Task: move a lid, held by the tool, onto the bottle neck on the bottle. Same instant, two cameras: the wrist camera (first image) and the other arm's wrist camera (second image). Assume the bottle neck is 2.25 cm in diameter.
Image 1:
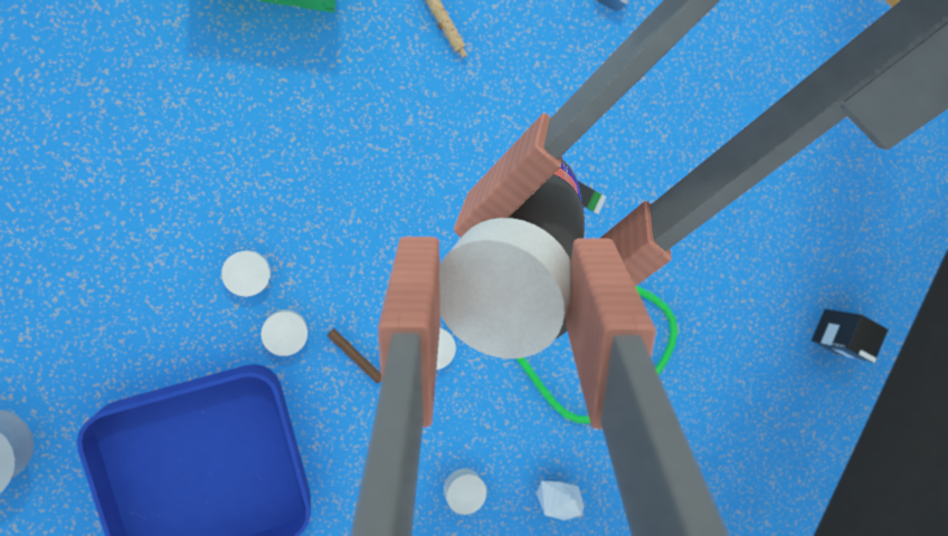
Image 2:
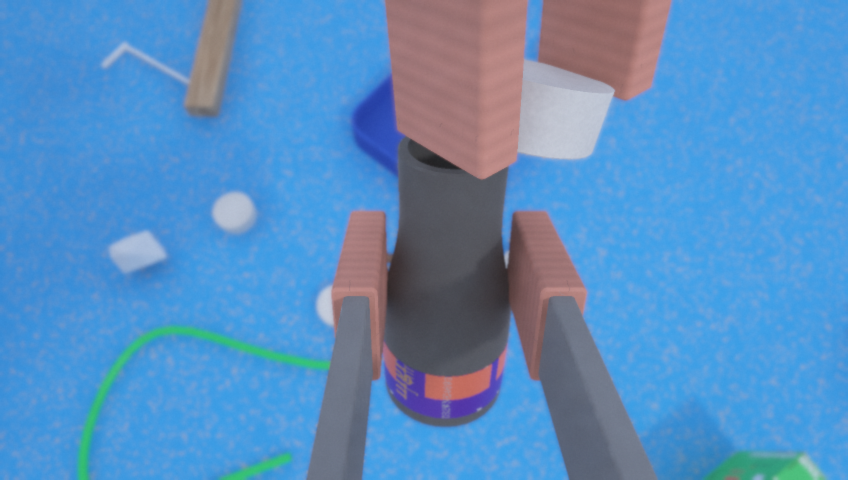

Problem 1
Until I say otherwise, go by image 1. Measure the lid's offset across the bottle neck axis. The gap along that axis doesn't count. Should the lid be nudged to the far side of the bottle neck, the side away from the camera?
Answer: Yes

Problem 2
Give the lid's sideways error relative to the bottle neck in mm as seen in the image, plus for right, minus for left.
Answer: -4 mm

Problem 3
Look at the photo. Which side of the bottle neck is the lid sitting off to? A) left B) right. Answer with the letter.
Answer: A

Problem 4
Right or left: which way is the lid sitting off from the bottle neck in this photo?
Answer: left

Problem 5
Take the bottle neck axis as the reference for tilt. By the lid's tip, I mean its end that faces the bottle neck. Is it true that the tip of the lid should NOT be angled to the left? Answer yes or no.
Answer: no

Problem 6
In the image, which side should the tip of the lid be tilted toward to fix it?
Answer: Left

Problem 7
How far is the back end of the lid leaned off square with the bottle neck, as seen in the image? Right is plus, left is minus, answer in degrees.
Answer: -15°
